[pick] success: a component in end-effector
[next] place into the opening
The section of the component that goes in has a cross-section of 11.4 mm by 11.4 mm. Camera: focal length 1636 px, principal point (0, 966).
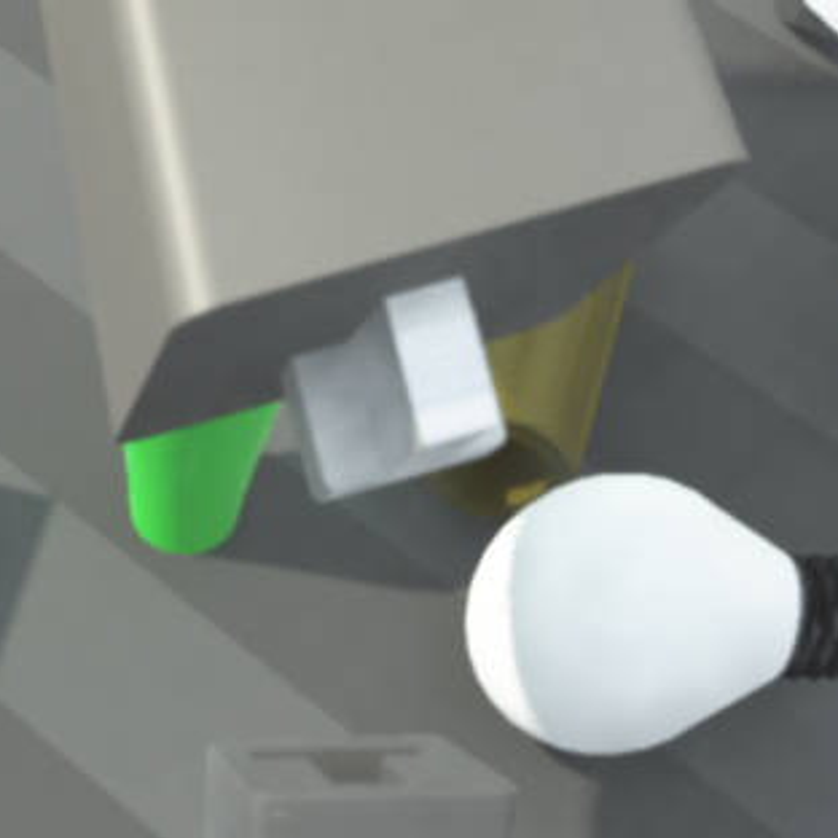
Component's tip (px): (429, 458)
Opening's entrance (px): (353, 761)
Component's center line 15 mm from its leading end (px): (363, 206)
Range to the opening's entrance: 10.9 cm
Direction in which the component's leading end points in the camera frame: [0.28, 0.96, 0.09]

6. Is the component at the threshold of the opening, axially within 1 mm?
No
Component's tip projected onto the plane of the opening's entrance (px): (409, 769)
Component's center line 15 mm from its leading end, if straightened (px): (447, 179)
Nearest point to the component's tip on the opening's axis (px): (369, 458)

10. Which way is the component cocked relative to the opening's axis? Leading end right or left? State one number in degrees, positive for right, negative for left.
18

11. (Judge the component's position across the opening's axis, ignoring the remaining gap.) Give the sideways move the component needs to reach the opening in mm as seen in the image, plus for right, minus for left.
-3.5 mm

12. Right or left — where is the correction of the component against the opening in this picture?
Left

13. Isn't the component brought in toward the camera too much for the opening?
Yes

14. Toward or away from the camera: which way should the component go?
Away from the camera

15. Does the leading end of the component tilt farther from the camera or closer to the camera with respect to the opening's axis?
Closer

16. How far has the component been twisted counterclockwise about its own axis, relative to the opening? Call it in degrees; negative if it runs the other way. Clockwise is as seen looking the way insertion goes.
3
